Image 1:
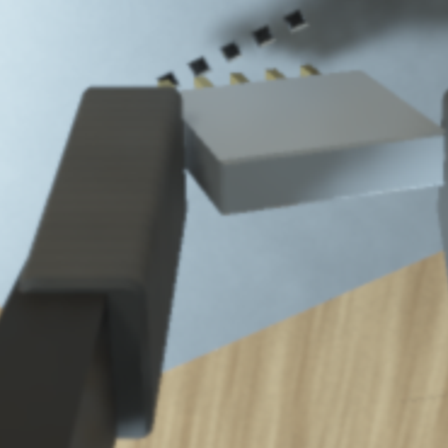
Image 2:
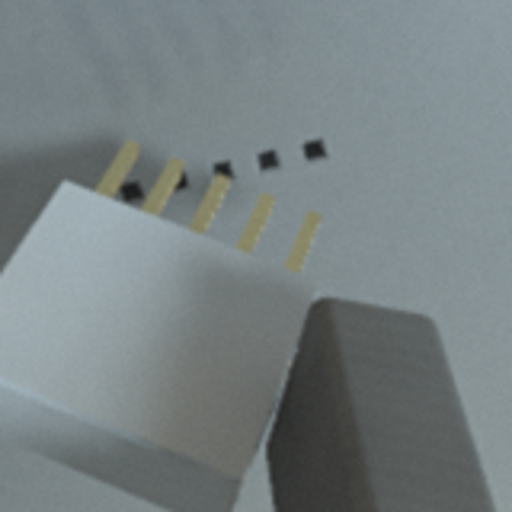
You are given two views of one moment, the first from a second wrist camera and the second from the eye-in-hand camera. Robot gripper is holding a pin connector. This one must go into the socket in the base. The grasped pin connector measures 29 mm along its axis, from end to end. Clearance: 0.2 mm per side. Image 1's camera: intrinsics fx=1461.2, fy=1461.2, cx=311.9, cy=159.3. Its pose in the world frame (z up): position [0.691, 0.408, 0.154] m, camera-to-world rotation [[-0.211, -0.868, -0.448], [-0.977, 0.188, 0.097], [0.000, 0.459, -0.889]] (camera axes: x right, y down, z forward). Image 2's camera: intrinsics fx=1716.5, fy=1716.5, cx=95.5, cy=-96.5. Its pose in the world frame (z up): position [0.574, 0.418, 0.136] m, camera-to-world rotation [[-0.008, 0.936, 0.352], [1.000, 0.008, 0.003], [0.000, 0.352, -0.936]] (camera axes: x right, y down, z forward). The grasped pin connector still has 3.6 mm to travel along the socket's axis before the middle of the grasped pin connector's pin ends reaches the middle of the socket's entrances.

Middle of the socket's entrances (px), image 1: (231, 51)
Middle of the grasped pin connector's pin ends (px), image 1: (235, 78)
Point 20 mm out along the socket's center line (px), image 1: (219, 144)
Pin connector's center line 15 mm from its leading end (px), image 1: (282, 122)
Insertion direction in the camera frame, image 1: [0.00, -0.46, 0.89]
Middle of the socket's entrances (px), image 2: (221, 172)
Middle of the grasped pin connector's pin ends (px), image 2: (222, 182)
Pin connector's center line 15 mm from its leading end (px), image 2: (157, 304)
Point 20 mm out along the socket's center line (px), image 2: (243, 328)
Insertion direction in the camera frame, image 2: [0.00, -0.35, 0.94]
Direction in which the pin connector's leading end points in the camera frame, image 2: [0.34, -0.39, 0.85]
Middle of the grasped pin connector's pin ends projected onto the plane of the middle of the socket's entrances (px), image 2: (218, 157)
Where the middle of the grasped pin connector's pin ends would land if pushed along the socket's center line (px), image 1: (237, 62)
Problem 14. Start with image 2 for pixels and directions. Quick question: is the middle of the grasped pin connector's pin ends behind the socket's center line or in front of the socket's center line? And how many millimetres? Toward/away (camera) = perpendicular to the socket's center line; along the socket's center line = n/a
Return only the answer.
1.3 mm in front
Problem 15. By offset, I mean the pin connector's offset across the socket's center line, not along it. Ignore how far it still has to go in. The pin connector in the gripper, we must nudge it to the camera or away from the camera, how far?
Away from the camera, 1.3 mm.
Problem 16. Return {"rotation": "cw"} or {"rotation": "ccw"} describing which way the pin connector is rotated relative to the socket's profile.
{"rotation": "cw"}
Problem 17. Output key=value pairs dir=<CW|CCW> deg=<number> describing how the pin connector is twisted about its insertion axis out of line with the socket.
dir=CW deg=27
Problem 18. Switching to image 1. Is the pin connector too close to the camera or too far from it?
Too far
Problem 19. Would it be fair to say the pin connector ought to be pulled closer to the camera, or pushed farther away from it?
pulled
